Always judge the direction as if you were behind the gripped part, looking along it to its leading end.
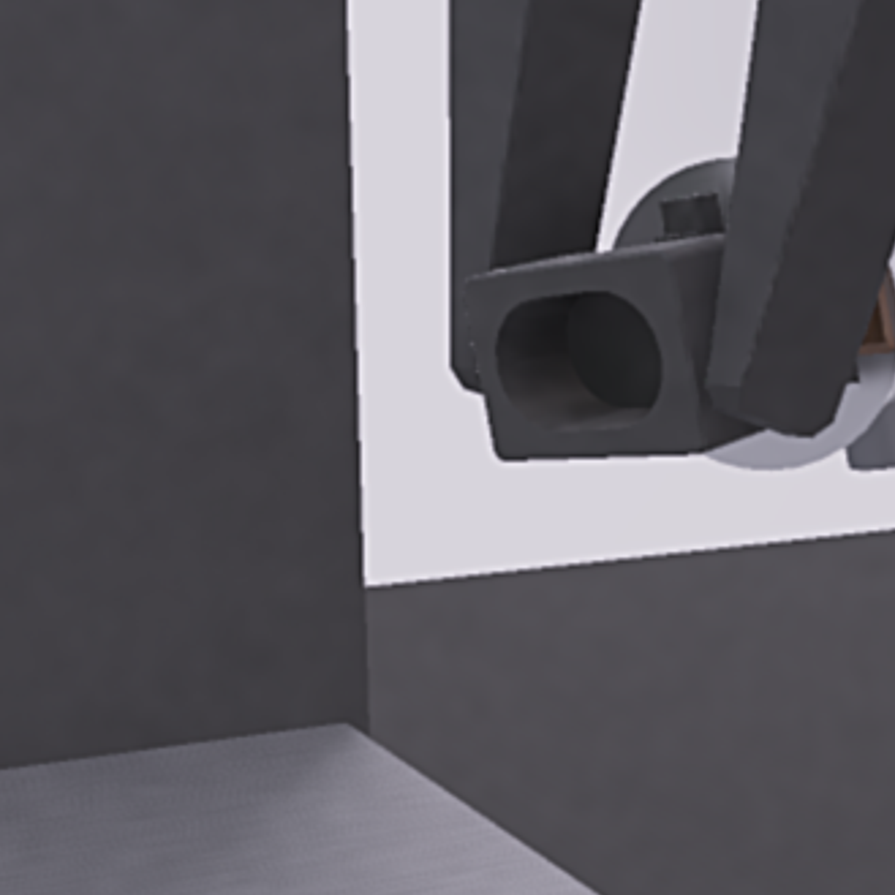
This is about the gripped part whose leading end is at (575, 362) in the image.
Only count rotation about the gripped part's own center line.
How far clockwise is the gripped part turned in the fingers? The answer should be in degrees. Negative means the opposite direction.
+7
